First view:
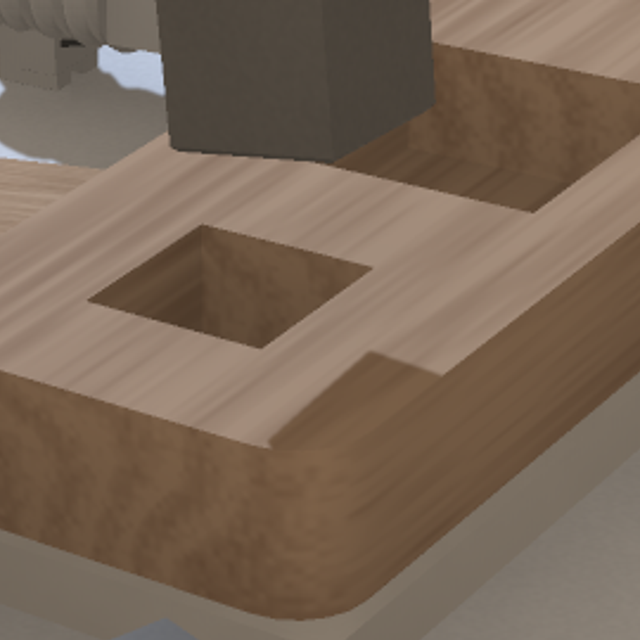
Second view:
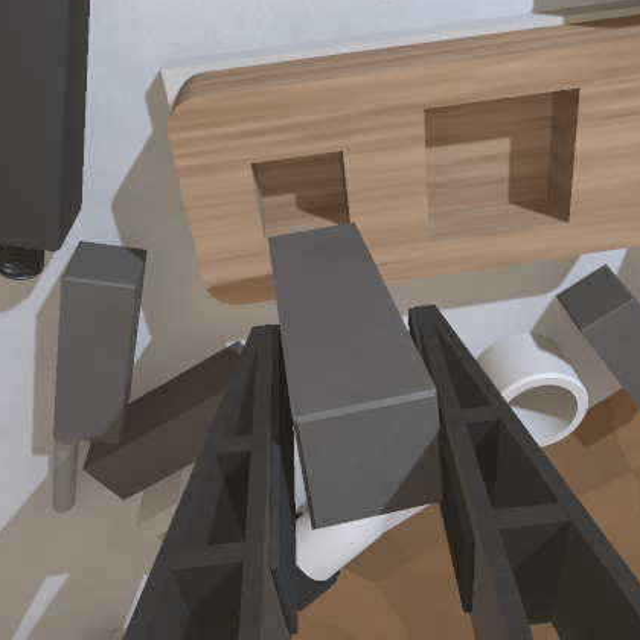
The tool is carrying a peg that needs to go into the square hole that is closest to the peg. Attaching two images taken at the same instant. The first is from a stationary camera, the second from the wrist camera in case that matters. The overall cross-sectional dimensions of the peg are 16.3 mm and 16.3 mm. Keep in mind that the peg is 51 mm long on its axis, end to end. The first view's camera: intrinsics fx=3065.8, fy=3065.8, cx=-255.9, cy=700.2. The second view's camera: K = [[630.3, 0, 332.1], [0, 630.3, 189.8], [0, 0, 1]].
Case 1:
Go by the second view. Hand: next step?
Swing the peg's back end 4 degrees left and 8 degrees to the far side, pivoting on its tip. Move the peg 1 mm left and 7 mm to the near side. Then push it straight in.

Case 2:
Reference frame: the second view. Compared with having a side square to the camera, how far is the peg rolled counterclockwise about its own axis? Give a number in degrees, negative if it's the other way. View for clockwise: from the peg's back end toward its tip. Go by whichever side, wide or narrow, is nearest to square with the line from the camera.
-7

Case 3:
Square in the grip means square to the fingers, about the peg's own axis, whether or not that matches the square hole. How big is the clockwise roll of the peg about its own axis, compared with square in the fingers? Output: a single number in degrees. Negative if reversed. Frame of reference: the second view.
-1
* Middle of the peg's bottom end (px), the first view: [303, 131]
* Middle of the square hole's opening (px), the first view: [230, 284]
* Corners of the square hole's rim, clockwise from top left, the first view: [85, 301], [201, 224], [375, 267], [260, 349]
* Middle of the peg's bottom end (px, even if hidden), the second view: [316, 267]
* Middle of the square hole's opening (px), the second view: [302, 197]
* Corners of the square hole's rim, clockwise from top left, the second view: [250, 163], [342, 150], [351, 229], [265, 241]
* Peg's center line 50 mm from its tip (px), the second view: [371, 455]
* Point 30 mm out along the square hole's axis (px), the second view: [313, 282]
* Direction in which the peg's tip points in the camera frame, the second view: [-0.15, -0.32, 0.94]
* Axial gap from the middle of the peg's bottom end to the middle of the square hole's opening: 16 mm
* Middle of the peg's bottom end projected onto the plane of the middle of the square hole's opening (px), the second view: [311, 225]
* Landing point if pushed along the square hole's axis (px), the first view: [301, 297]

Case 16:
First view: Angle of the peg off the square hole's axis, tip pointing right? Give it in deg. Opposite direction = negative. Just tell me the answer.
5

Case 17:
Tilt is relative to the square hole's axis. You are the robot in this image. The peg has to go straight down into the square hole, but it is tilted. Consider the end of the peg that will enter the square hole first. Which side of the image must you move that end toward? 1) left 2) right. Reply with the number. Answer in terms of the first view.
1

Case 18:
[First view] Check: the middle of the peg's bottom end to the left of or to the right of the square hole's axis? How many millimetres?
Right, 6 mm

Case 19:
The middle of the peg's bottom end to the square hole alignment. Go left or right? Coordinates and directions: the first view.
Left
